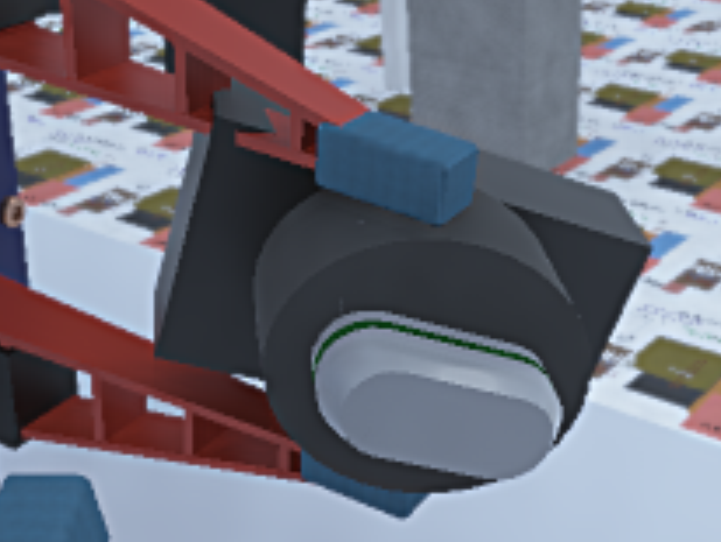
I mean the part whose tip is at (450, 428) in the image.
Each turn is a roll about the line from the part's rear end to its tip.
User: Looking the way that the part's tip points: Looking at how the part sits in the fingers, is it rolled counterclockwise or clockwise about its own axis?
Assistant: Counterclockwise

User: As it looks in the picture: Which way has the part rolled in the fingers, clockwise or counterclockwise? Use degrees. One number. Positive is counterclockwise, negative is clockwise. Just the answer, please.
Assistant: -14

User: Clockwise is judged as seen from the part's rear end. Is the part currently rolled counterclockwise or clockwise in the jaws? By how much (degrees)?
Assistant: 14 degrees counterclockwise
